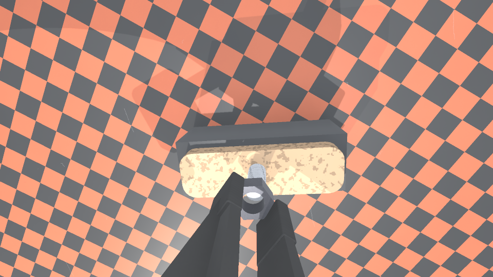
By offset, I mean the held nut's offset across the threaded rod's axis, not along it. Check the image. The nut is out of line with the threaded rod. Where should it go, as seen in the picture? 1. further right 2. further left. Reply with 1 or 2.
1
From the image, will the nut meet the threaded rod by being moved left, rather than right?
No
